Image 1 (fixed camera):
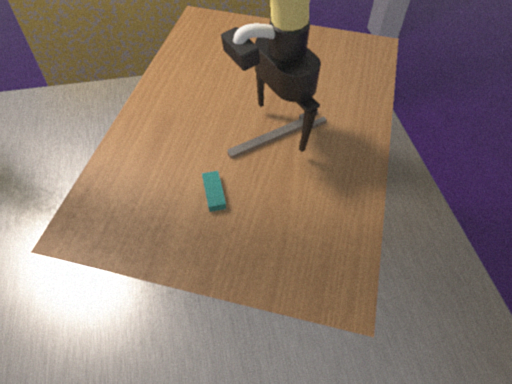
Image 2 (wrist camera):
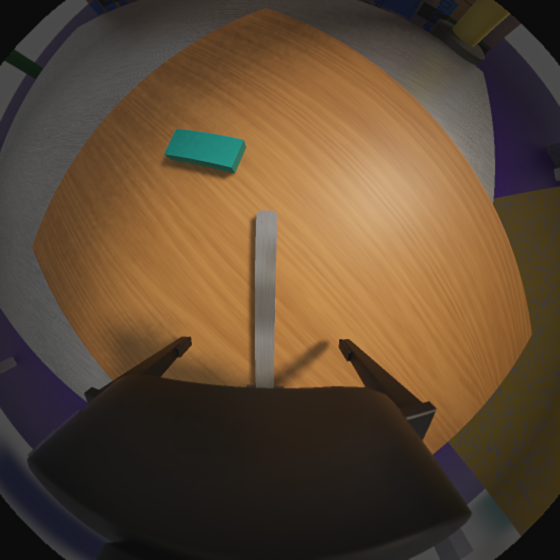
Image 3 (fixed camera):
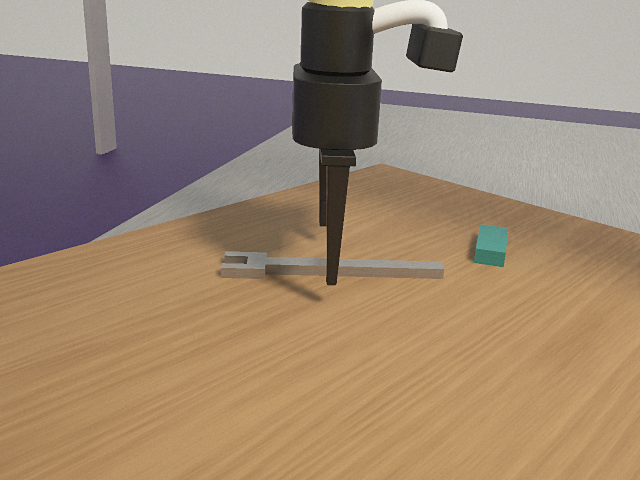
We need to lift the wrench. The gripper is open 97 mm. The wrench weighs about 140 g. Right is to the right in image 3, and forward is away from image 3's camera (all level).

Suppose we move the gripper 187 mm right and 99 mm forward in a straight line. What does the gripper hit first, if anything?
Nothing
